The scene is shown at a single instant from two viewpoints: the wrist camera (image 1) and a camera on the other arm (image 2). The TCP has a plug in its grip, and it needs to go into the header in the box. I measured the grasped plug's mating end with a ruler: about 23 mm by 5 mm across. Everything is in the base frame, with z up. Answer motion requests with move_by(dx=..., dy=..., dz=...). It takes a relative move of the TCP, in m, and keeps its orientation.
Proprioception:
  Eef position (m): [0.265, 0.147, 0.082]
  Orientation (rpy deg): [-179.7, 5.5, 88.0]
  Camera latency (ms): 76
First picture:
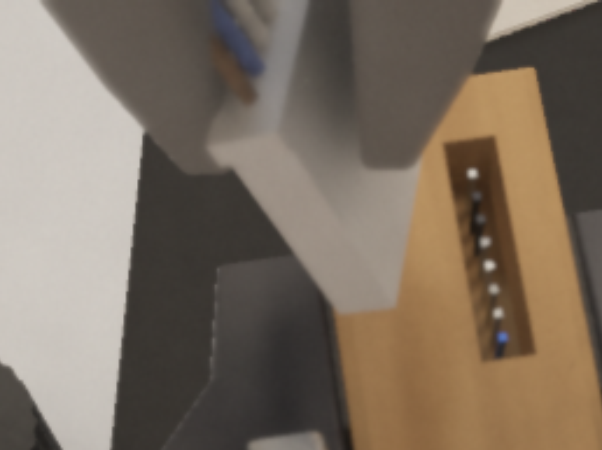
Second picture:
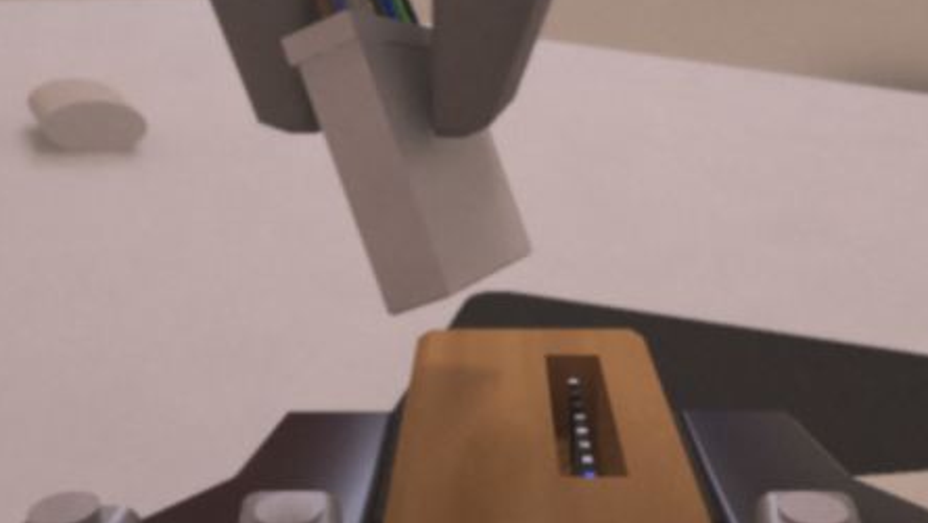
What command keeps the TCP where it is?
move_by(dx=0.000, dy=0.000, dz=0.000)
